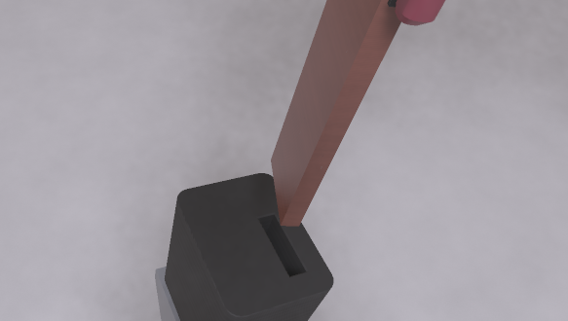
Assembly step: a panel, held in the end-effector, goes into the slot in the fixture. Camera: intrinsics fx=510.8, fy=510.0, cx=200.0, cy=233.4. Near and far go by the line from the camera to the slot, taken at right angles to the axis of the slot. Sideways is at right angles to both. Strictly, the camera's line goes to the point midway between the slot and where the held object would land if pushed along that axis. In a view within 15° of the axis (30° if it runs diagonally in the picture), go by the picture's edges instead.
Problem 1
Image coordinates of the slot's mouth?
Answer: [281, 243]
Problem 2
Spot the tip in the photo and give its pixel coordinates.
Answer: [284, 192]
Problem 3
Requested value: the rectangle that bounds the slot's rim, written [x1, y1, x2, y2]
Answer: [258, 213, 306, 275]
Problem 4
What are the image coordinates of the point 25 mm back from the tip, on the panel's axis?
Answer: [307, 135]
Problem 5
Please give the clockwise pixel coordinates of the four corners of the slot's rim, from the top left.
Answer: [258, 217], [274, 213], [306, 270], [289, 275]
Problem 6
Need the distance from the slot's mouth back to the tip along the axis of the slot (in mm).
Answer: 37.0
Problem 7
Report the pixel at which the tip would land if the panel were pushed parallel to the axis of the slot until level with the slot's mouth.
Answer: [257, 254]
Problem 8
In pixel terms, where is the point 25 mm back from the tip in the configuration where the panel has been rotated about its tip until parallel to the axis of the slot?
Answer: [308, 134]
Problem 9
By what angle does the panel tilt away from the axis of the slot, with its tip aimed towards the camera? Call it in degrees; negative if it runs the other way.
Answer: -1
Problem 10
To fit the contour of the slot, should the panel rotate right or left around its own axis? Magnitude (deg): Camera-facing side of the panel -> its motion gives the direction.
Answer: 19° right
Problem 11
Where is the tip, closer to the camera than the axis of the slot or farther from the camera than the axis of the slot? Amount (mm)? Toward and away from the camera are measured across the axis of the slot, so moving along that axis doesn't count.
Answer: 9.5 mm closer
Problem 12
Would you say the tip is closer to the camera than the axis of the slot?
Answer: Yes
